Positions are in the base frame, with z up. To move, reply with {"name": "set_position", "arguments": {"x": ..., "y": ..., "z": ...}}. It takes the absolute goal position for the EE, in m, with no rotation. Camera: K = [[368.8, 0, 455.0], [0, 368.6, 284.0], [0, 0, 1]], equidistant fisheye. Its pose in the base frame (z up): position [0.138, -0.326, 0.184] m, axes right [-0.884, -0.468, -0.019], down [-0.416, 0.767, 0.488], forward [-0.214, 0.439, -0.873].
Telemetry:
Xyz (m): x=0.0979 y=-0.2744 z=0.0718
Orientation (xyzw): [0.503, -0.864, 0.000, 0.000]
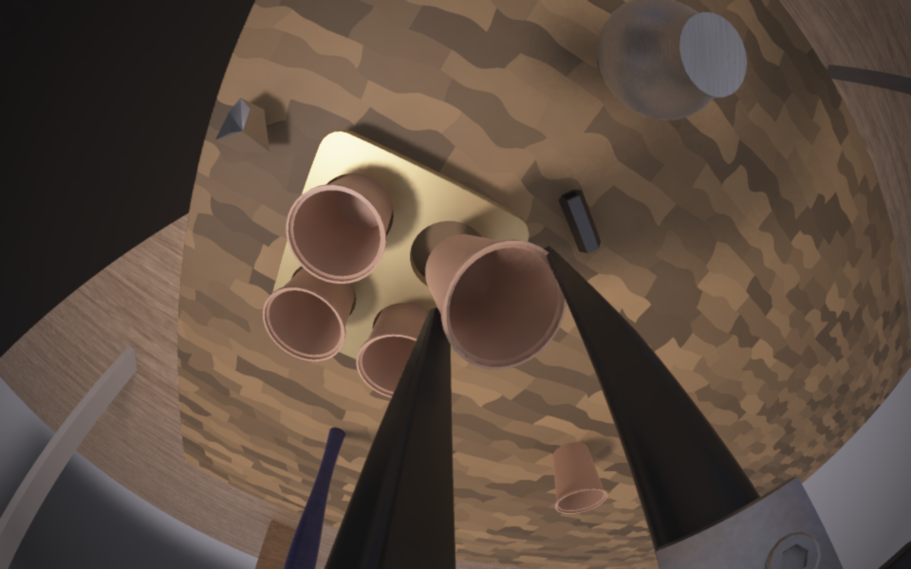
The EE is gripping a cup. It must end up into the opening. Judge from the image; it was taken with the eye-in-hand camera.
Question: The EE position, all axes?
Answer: x=0.0979 y=-0.2744 z=0.0718

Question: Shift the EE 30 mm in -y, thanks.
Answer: {"name": "set_position", "arguments": {"x": 0.0979, "y": -0.3044, "z": 0.0718}}
